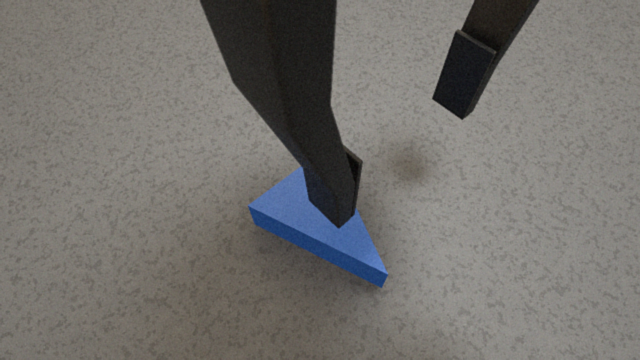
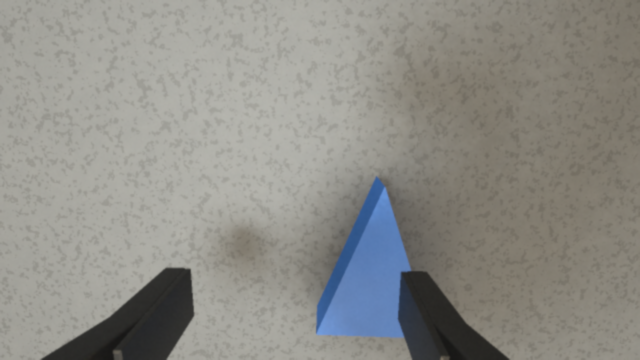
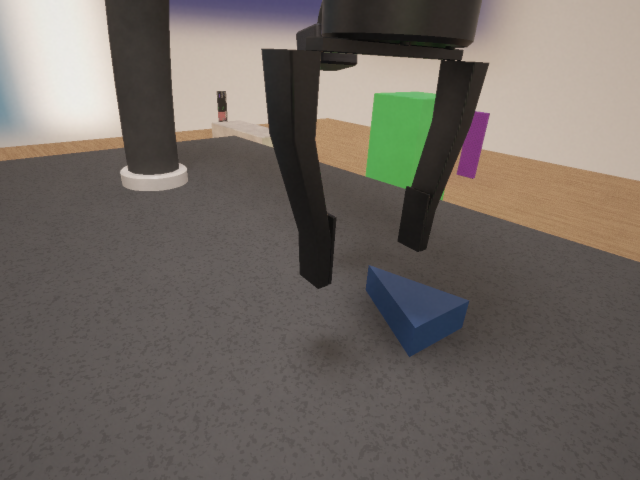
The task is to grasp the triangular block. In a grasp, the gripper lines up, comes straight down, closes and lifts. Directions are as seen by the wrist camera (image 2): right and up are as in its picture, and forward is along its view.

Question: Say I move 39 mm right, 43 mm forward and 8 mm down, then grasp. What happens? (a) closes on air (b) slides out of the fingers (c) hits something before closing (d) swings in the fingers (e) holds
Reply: e
